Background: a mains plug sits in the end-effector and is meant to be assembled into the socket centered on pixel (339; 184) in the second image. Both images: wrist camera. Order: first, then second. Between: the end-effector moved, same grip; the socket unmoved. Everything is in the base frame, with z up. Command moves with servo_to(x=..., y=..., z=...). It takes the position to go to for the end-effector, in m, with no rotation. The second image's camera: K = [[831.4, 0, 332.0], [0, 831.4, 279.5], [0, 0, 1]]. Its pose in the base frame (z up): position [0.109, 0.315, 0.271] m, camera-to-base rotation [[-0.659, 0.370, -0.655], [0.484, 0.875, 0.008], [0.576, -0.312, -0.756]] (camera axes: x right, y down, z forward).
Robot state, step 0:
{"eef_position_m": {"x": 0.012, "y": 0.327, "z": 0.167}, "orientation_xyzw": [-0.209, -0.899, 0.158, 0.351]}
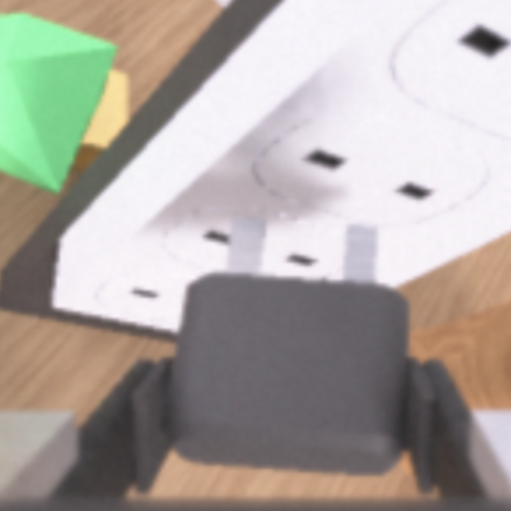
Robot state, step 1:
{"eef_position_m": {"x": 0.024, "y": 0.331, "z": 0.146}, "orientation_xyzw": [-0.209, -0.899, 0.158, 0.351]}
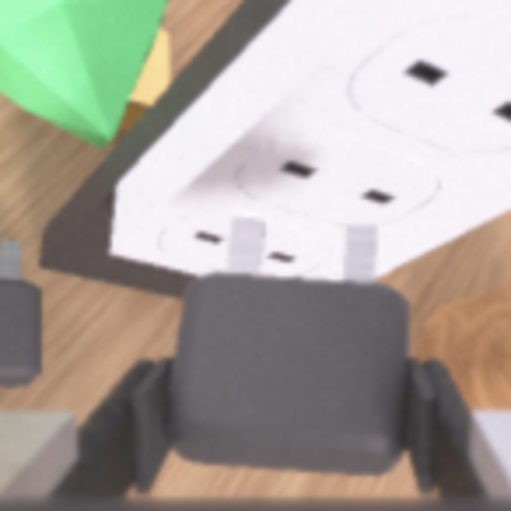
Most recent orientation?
[-0.209, -0.899, 0.158, 0.351]

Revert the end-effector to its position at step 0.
servo_to(x=0.012, y=0.327, z=0.167)
